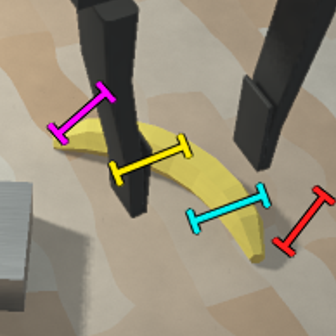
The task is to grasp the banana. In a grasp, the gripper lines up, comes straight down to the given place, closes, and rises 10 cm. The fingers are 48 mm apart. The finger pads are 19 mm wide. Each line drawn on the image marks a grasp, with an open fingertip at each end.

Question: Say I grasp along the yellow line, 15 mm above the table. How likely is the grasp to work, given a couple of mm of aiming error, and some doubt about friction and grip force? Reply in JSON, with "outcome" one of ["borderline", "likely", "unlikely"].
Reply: {"outcome": "unlikely"}
